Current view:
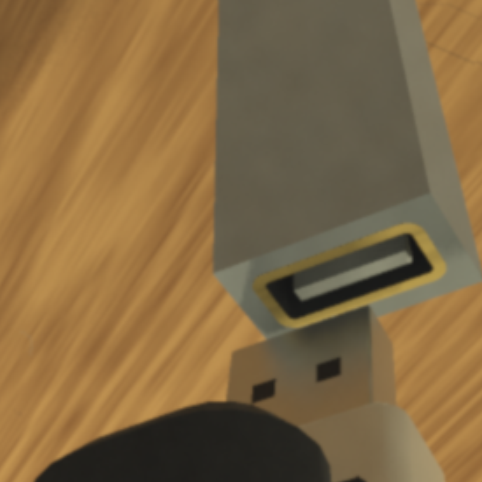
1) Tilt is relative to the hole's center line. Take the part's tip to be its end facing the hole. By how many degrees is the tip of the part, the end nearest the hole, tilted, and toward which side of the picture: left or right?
4° to the right

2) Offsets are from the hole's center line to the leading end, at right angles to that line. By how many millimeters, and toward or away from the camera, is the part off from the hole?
4.6 mm away from the camera.

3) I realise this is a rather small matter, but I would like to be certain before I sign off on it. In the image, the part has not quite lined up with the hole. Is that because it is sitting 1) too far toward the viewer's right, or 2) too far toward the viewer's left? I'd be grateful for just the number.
2

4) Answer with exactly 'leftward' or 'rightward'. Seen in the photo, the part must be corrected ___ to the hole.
rightward

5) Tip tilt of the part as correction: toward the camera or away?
As correction, the tip should be tilted 10° toward the camera.

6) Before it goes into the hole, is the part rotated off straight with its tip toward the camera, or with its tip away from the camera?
It's rotated with its tip away from the camera.

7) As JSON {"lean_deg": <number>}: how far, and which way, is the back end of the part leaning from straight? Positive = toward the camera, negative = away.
{"lean_deg": 10}
